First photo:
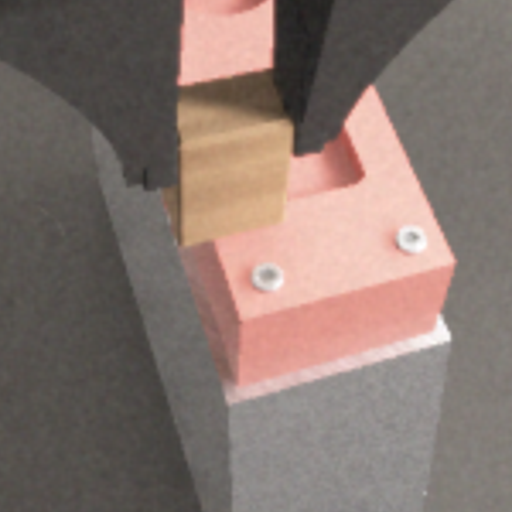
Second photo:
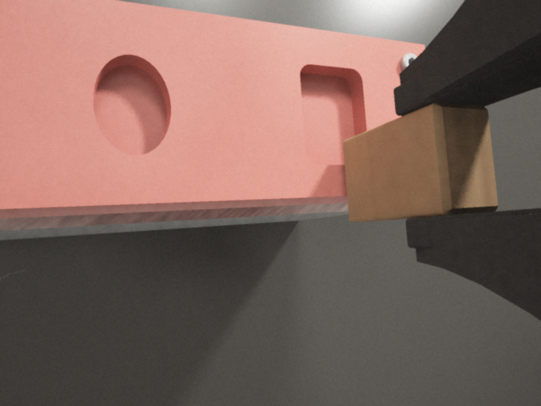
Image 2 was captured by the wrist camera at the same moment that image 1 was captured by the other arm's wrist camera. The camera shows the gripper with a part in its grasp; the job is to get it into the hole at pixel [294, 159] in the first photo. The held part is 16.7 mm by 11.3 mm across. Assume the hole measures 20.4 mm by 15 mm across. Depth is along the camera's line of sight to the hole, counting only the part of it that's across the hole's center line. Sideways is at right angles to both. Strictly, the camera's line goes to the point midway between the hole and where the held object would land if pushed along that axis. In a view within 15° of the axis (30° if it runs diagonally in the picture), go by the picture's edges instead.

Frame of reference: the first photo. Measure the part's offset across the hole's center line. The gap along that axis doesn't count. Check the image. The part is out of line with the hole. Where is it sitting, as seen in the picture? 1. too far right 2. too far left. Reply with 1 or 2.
2
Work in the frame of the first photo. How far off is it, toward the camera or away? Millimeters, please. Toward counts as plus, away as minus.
+10.5 mm
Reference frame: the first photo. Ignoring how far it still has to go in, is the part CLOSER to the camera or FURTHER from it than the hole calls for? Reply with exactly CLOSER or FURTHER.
CLOSER
